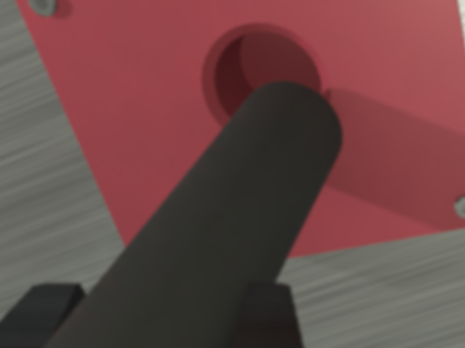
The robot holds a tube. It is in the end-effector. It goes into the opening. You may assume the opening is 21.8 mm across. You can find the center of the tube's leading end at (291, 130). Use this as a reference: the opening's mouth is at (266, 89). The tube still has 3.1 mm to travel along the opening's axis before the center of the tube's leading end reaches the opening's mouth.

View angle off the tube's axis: 32°
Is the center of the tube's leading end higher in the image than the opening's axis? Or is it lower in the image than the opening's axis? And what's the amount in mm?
8 mm lower
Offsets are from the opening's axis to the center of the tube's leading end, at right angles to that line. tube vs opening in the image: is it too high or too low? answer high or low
low
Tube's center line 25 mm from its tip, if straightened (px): (266, 176)
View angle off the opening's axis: 20°
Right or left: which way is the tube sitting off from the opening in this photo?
right
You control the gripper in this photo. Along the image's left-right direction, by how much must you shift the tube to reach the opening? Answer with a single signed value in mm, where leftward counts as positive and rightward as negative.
+5 mm
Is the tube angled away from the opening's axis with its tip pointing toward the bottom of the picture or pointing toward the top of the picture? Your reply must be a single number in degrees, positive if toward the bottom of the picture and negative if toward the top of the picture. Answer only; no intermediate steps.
-8
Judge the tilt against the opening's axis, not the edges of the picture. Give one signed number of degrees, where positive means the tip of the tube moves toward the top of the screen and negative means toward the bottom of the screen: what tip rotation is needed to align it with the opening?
-8
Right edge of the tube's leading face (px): (342, 133)
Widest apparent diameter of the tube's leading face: 108 px
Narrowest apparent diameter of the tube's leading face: 88 px
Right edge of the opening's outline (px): (320, 89)
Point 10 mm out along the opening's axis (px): (255, 103)
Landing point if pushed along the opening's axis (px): (294, 125)
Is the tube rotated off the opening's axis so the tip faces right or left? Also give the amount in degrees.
7° right
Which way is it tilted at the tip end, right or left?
right
